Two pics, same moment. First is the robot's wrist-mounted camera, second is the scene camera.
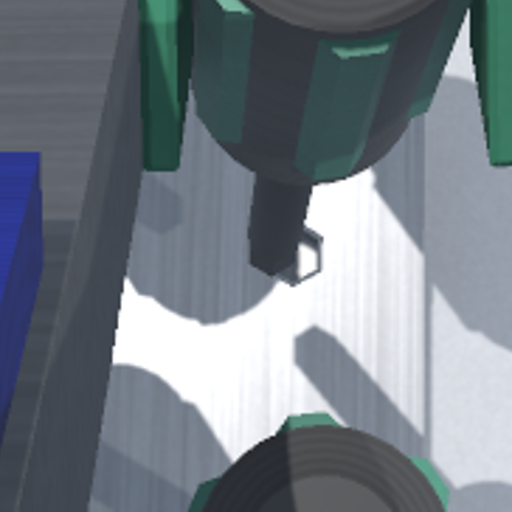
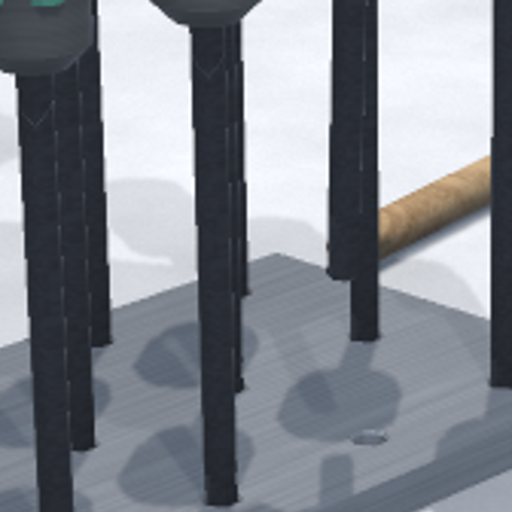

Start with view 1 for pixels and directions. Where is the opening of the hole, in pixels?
(293, 252)

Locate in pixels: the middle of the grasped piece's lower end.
(271, 250)

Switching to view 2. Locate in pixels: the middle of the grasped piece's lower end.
(342, 277)

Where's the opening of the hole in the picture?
(369, 437)

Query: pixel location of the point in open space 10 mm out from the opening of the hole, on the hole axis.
(368, 375)

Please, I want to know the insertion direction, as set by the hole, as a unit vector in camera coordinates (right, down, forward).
[0.00, 0.92, 0.39]

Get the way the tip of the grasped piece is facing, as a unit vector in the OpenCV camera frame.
[-0.04, 0.93, 0.38]

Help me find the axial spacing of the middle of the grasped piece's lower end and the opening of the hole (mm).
25.8

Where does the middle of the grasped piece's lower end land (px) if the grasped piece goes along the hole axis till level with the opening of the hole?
(344, 438)

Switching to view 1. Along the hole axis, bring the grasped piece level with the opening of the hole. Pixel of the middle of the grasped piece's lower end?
(267, 280)

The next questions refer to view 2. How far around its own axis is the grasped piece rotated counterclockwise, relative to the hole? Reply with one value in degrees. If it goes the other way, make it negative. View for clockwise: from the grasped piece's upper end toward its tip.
2

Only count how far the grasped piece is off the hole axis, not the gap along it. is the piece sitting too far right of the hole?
no

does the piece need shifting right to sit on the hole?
yes

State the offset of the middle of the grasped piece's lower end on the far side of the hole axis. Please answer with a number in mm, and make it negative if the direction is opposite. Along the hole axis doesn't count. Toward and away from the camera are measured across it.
-0.2

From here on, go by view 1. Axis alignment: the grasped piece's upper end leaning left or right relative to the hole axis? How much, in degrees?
1 deg right

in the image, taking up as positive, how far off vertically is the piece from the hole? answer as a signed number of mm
-2.7 mm

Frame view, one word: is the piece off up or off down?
down
